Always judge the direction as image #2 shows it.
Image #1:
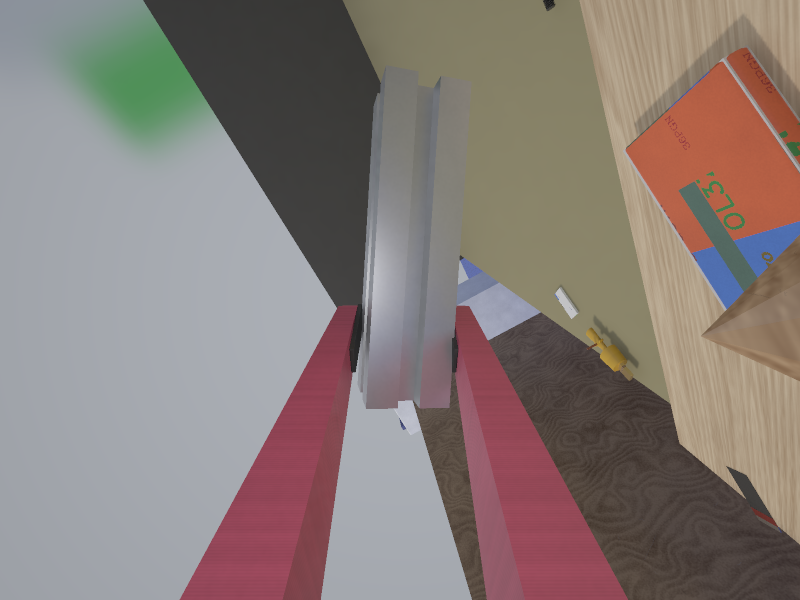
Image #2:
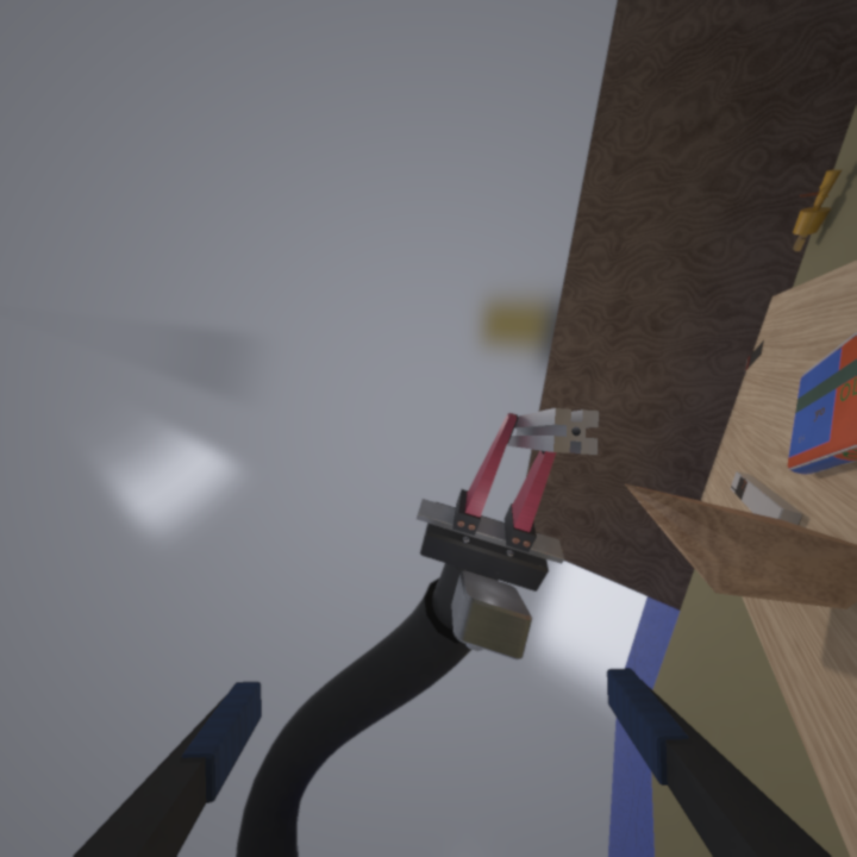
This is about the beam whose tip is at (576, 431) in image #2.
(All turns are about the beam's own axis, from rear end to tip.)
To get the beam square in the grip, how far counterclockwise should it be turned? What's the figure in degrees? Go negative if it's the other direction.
-12.5
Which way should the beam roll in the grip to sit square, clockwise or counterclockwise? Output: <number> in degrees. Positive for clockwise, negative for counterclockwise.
12.5
